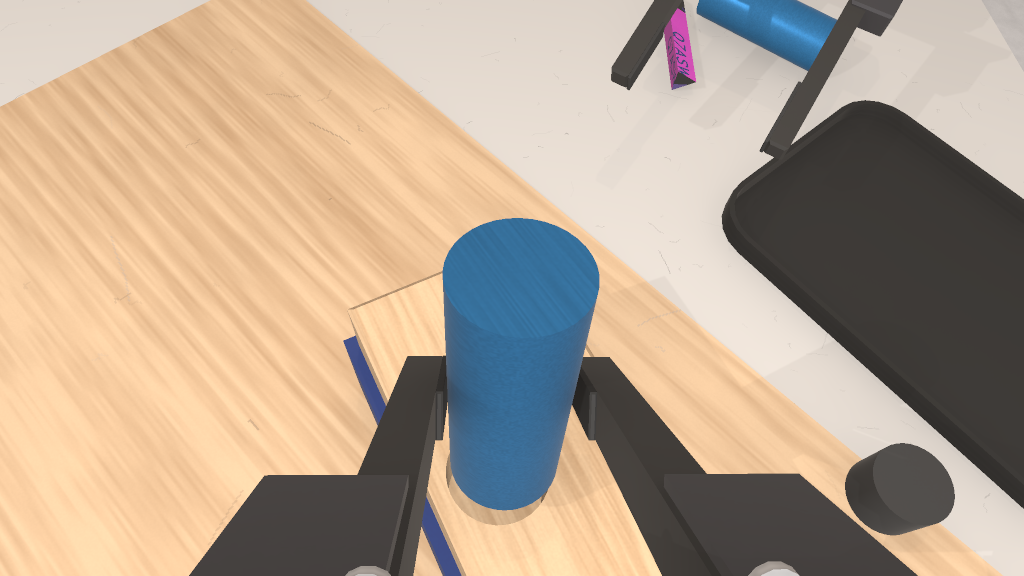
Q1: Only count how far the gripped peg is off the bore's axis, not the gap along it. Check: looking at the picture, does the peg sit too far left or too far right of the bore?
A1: Too far right
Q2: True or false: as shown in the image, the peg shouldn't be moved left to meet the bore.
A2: False
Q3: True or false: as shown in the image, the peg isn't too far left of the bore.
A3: True
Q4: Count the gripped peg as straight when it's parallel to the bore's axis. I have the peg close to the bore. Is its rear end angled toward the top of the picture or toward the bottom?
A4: Top
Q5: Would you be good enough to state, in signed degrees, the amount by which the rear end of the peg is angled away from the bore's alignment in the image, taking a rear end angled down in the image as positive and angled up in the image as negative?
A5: -11°
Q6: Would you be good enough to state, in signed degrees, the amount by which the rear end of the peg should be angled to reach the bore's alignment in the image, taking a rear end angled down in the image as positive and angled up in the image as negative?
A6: +11°
